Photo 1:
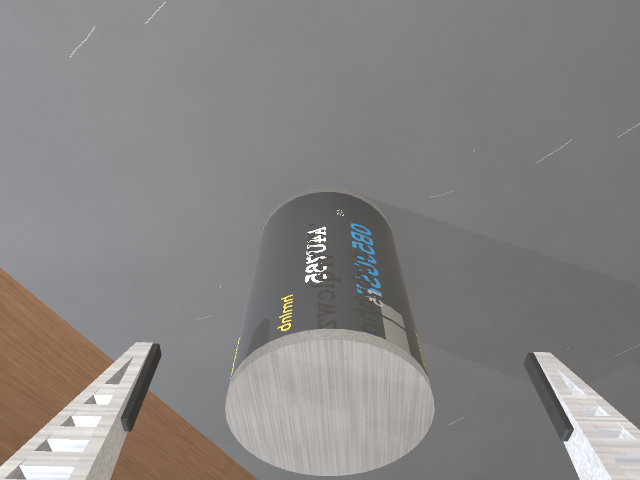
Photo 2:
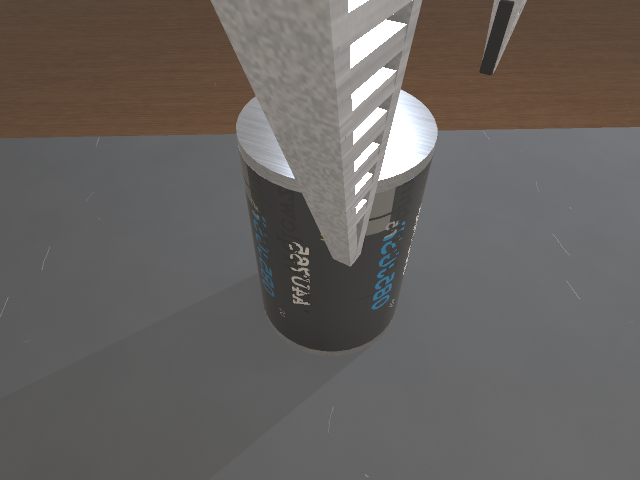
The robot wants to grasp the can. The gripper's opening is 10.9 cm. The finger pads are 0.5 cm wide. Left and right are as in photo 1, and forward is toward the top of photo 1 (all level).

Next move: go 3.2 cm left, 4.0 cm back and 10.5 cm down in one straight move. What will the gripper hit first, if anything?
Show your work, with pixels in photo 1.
Path of the gripper's tip: (343, 353) to (273, 262)
Height above the table: 11.7 cm to 1.2 cm
After 7.9 cm, a finger hits the can at (415, 327).
Answer: The can
